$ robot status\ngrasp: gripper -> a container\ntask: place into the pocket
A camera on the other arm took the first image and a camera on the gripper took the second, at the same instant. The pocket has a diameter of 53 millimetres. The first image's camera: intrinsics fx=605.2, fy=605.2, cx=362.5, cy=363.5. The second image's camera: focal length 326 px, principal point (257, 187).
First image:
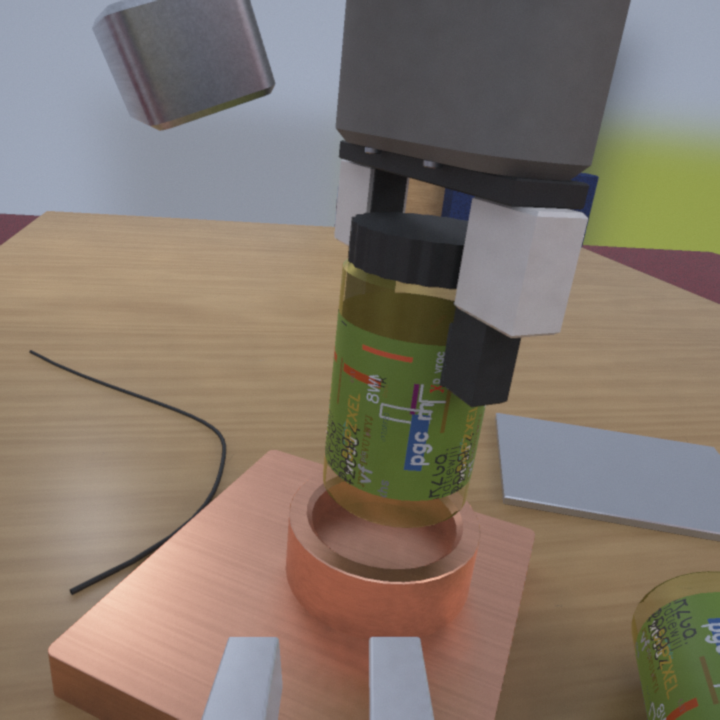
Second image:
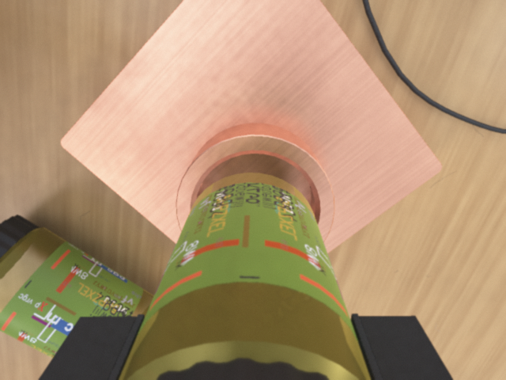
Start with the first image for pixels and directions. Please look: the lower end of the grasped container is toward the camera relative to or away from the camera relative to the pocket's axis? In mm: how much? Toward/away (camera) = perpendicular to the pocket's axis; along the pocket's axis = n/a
Toward, 0.5 mm
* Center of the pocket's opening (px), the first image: (385, 513)
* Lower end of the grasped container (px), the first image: (394, 485)
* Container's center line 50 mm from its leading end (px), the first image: (413, 355)
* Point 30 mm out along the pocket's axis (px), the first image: (394, 442)
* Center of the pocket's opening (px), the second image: (255, 213)
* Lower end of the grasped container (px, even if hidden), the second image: (251, 230)
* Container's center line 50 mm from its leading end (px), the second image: (248, 327)
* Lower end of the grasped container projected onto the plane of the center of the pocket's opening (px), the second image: (252, 215)
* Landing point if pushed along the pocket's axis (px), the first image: (389, 515)
